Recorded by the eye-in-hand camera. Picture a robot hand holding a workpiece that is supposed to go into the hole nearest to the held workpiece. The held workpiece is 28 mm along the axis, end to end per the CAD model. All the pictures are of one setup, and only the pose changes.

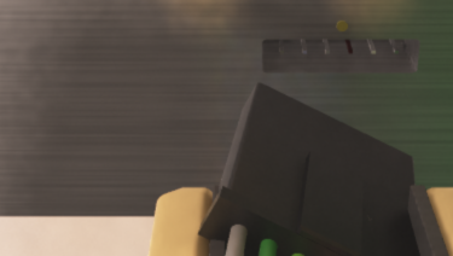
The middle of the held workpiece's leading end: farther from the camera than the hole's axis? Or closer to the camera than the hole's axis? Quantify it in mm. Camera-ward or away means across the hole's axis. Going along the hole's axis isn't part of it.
farther, 4.1 mm

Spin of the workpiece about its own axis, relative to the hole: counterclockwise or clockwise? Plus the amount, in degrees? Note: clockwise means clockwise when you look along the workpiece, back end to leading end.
clockwise, 24.5°

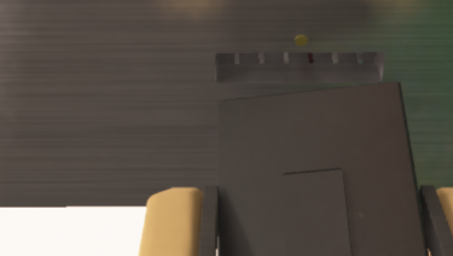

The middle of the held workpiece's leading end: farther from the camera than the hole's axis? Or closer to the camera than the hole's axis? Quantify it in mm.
closer, 1.9 mm

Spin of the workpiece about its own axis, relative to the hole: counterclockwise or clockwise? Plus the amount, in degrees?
counterclockwise, 12.4°

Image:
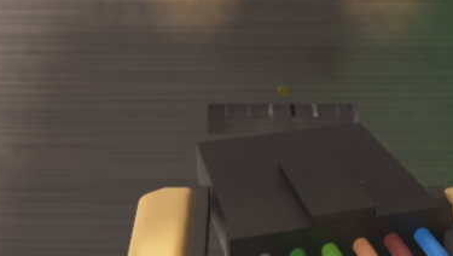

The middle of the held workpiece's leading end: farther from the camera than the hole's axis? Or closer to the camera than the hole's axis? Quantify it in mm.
closer, 4.6 mm

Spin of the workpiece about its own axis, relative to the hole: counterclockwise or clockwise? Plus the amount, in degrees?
counterclockwise, 0.1°

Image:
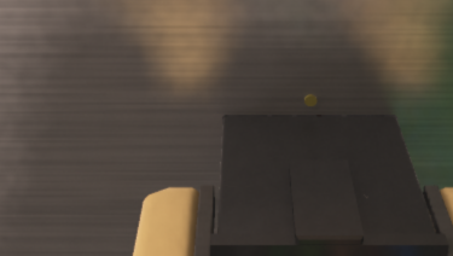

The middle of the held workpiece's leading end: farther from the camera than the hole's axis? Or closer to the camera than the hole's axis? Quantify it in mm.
0.0 mm

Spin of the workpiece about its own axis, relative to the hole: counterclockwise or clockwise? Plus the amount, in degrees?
0.0°

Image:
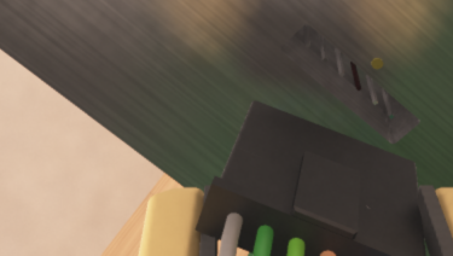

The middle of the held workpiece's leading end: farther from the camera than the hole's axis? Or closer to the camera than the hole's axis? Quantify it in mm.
farther, 4.3 mm

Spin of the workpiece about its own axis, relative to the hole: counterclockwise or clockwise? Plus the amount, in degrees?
counterclockwise, 24.7°

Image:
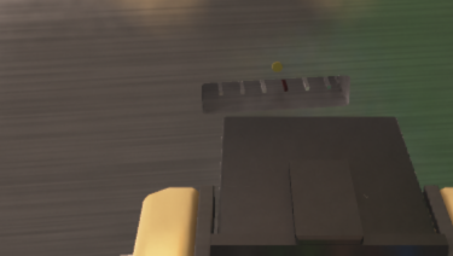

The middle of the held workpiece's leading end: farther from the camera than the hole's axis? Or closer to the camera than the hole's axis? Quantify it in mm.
closer, 4.1 mm

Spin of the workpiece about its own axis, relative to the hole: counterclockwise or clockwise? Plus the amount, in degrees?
clockwise, 0.1°

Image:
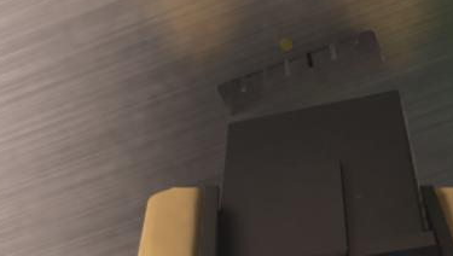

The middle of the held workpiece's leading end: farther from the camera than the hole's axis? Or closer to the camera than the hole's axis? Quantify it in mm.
farther, 4.0 mm

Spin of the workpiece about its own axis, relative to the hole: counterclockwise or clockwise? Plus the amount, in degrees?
clockwise, 5.3°

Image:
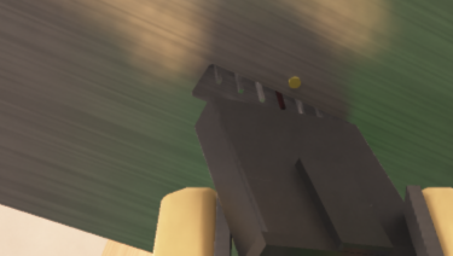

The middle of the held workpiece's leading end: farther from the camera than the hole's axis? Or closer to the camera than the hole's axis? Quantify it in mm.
0.0 mm

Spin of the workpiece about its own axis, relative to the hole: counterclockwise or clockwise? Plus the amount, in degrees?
counterclockwise, 5.3°
